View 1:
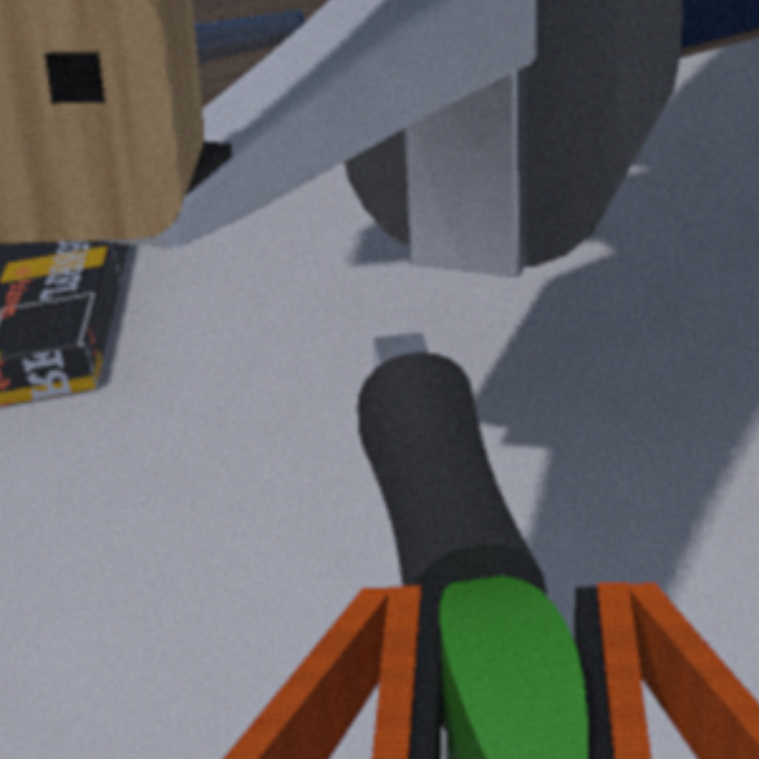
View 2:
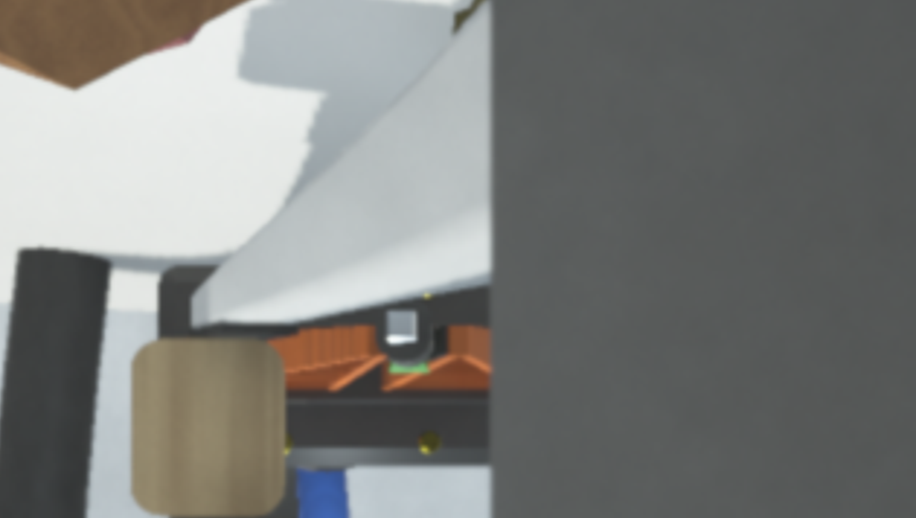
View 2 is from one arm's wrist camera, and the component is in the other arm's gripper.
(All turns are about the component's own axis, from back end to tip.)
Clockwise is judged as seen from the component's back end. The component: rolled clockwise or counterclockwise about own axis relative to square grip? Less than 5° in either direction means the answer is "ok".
ok
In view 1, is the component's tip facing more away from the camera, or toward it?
Away
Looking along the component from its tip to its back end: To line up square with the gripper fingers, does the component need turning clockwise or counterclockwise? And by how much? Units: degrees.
0°
